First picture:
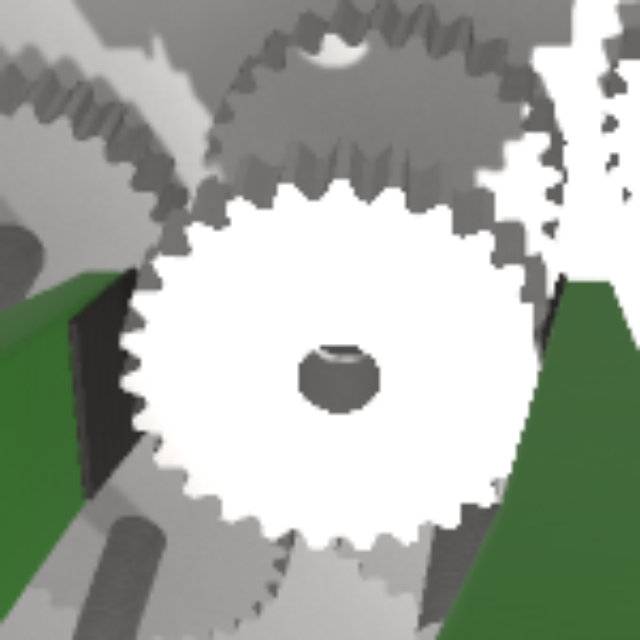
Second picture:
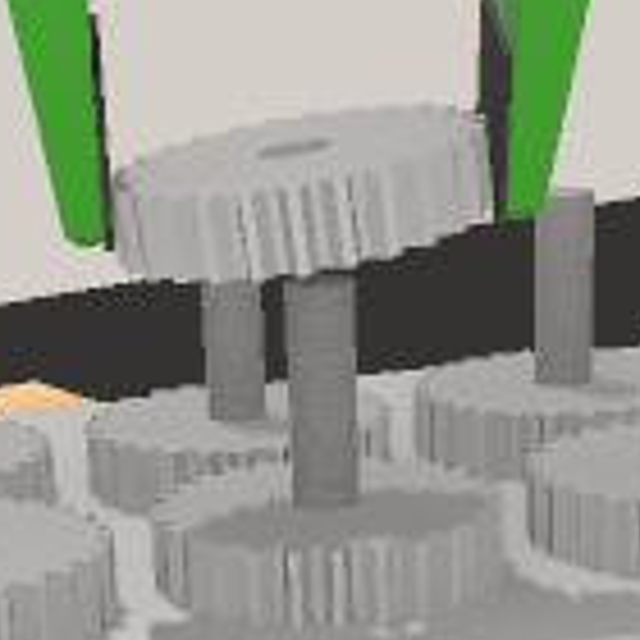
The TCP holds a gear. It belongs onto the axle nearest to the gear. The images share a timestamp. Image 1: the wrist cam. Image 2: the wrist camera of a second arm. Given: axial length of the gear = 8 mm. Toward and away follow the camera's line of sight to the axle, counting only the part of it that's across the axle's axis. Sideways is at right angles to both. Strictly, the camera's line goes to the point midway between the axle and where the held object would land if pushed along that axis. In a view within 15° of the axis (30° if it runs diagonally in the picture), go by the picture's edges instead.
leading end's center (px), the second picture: [305, 230]
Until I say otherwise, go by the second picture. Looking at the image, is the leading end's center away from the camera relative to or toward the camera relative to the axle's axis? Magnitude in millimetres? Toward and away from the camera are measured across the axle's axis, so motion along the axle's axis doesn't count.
toward, 3.9 mm
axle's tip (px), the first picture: [342, 325]
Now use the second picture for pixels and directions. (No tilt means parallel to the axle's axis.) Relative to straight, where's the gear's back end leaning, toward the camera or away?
It's leaning toward the camera.
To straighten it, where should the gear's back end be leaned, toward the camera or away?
It should be leaned away from the camera.
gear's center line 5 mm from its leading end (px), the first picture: [340, 359]
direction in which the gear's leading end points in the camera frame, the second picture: [0.16, 0.86, 0.48]
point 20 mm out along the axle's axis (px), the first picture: [304, 465]
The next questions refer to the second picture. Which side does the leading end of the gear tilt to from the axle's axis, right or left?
right
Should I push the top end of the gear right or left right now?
Right
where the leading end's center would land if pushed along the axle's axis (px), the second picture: [307, 288]
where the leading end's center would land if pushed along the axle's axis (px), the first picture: [354, 292]
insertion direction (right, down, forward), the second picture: [0.05, 0.90, 0.43]
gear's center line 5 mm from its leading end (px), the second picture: [298, 179]
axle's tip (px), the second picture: [318, 280]
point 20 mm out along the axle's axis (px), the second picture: [311, 73]
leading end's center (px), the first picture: [344, 328]
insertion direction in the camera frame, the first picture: [-0.01, -0.64, 0.76]
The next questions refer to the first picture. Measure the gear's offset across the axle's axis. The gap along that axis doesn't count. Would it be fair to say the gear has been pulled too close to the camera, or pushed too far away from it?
pulled
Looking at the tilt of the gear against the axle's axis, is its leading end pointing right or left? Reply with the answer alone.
left
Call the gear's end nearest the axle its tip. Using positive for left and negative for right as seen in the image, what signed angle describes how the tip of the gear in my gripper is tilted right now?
5.1°
